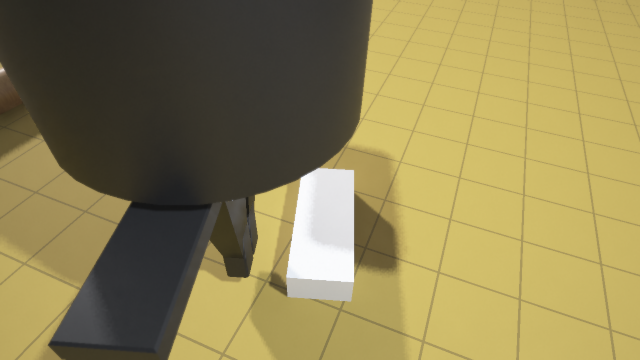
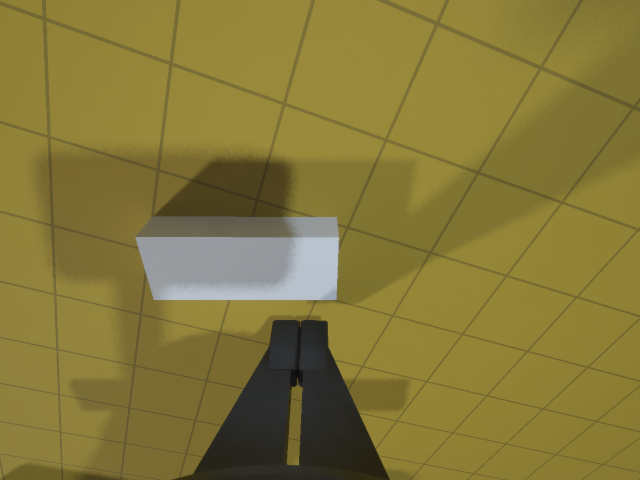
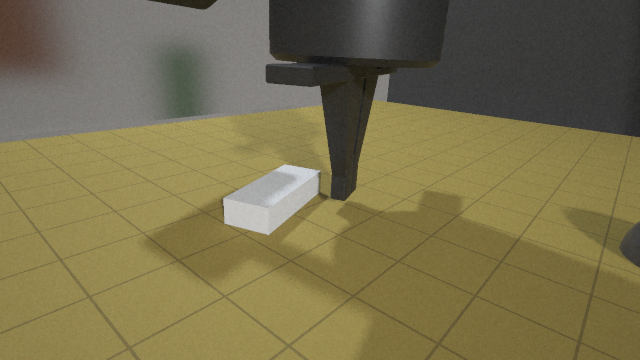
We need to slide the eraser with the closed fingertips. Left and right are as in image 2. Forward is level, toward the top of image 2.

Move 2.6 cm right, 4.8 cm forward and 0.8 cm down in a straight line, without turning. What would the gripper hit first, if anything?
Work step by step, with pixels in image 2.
Path of the gripper's tip: (300, 327) to (381, 198)
Height above the table: 0.7 cm to -0.1 cm
After 1.6 cm, a finger hits the eraser at (336, 300).
Answer: The eraser
